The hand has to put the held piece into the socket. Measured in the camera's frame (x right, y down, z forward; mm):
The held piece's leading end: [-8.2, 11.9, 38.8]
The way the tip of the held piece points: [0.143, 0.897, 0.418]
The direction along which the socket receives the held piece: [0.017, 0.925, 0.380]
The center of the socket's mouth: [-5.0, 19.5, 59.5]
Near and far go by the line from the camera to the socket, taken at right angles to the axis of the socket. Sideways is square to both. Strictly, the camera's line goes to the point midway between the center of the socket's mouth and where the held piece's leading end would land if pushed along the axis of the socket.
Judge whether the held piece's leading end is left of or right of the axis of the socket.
Left

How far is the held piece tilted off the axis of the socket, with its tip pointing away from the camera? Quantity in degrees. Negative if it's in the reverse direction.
1

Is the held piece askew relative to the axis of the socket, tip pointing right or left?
Right

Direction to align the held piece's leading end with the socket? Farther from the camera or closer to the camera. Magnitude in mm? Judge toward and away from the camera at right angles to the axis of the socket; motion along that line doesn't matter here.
Farther, 15.5 mm
